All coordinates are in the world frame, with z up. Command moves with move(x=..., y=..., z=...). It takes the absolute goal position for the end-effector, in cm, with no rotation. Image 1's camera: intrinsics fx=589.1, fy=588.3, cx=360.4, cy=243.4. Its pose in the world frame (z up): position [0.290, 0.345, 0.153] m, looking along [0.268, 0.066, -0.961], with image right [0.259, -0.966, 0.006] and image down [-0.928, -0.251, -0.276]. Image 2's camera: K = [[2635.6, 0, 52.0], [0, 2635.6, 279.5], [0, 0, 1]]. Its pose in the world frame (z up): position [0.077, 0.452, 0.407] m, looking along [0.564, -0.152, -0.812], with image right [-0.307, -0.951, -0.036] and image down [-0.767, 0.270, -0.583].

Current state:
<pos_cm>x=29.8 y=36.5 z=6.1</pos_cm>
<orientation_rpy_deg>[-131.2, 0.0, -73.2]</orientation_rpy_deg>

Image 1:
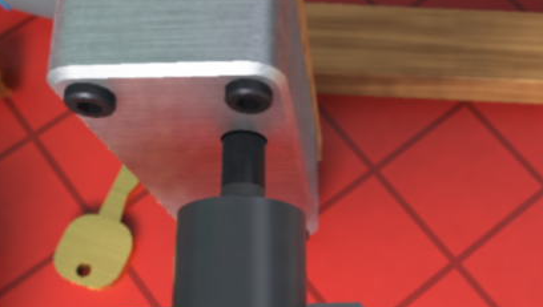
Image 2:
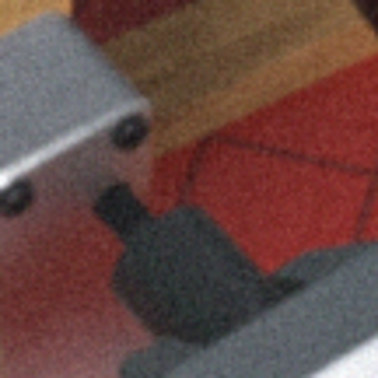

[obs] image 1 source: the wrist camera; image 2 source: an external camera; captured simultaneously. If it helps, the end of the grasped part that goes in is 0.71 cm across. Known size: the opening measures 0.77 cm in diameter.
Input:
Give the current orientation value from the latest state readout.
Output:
[-131.2, 0.0, -73.2]
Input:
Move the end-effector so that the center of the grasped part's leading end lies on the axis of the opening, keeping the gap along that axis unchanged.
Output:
move(x=29.8, y=36.5, z=6.1)
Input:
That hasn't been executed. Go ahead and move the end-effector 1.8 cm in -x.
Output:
move(x=28.0, y=36.5, z=6.1)
